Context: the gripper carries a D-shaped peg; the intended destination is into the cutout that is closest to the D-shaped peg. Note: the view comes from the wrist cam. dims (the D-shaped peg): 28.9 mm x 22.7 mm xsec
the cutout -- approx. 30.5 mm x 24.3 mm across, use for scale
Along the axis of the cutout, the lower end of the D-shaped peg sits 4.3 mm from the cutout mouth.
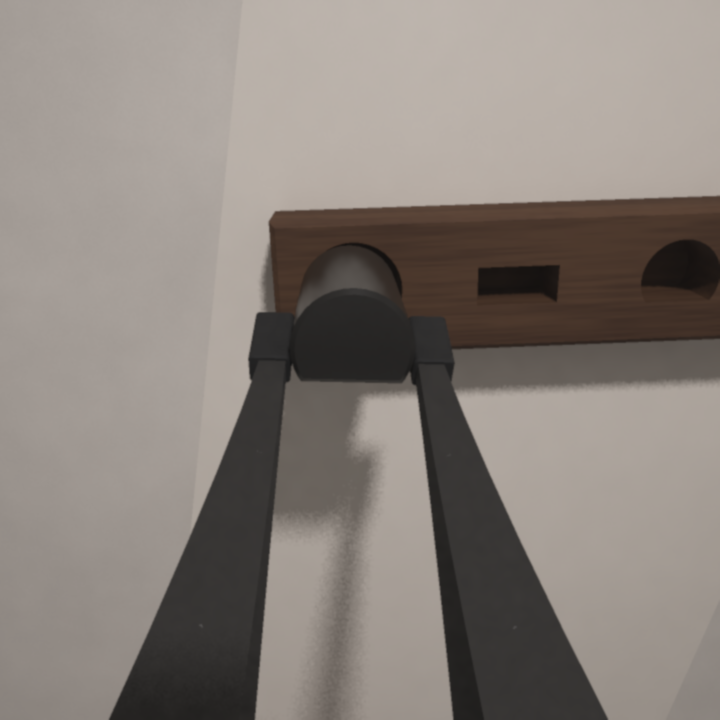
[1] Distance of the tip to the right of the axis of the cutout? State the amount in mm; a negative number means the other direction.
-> -1.7
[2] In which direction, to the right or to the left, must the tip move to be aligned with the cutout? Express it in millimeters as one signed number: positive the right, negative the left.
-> 1.7
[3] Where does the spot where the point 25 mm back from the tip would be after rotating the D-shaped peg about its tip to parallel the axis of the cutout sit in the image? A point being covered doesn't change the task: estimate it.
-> (350, 315)
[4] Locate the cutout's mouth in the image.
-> (353, 291)
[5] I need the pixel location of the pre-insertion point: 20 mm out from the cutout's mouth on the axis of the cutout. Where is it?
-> (355, 309)
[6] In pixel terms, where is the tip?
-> (348, 292)
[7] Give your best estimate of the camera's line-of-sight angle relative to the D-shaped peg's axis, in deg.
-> 15
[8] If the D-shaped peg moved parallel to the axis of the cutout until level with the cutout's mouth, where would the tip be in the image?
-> (348, 288)
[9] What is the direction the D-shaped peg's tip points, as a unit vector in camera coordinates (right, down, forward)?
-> [-0.04, -0.35, 0.94]
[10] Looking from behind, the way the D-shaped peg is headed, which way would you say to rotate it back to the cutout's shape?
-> Counterclockwise.
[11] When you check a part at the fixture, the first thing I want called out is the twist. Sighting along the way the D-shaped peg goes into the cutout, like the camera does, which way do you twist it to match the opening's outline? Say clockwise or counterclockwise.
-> counterclockwise
